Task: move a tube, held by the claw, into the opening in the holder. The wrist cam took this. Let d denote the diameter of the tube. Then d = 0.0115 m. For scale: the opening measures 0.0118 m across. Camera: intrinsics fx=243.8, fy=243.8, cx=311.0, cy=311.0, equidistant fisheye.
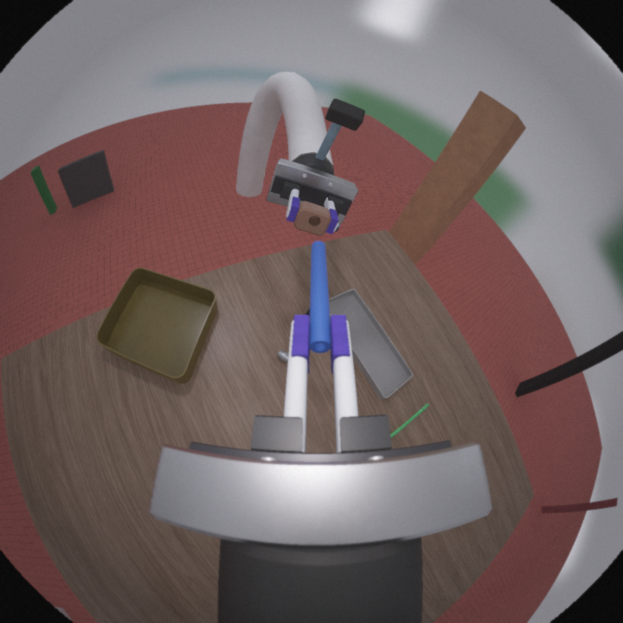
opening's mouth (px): (314, 221)
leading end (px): (318, 246)
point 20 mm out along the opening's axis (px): (315, 230)
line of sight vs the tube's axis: 30.1°
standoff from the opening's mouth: 50 mm
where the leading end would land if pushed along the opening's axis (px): (316, 219)
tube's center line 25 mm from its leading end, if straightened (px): (319, 265)

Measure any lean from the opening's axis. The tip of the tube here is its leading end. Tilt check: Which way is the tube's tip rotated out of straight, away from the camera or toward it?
The tip is rotated 2.6° away from the camera.

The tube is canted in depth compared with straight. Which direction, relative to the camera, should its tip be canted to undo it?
Toward the camera

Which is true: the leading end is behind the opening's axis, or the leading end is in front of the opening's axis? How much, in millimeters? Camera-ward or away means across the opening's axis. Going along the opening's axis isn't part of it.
1 mm in front

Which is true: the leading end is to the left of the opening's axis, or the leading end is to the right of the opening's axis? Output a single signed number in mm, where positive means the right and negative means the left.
2

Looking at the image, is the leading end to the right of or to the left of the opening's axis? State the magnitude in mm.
2 mm right

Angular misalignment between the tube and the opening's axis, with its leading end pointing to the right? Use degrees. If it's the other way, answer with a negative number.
1.1

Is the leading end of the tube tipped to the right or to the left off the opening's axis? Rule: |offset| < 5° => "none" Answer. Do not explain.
none
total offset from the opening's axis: 2 mm
